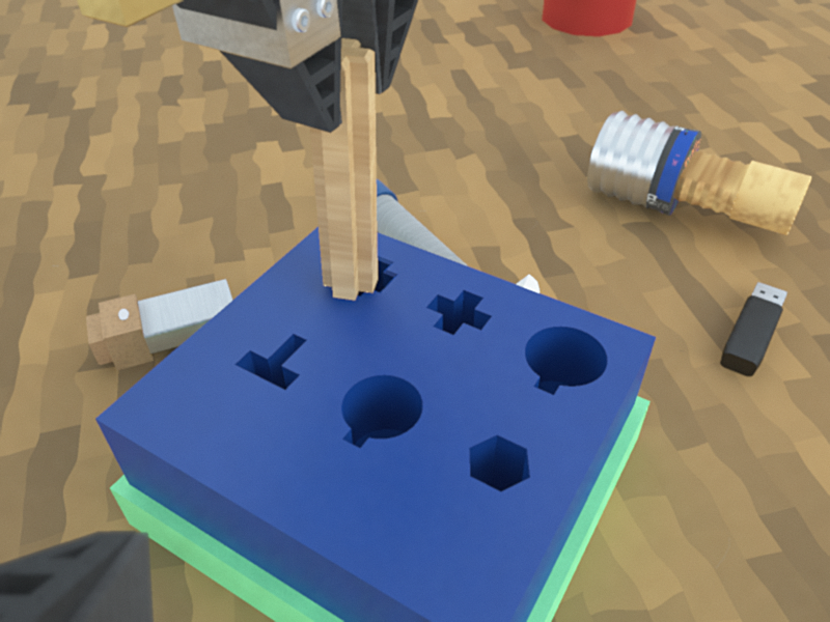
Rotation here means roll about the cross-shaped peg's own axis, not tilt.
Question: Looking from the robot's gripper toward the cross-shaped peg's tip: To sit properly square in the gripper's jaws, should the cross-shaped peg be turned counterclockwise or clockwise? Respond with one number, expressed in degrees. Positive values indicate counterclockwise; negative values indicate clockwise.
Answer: -20.6
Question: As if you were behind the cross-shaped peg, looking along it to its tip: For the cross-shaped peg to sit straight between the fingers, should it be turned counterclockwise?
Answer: no
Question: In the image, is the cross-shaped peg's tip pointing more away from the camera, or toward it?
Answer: away
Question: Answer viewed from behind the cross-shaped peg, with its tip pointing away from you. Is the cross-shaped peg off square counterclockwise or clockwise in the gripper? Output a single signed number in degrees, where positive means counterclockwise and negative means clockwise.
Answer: 20.6
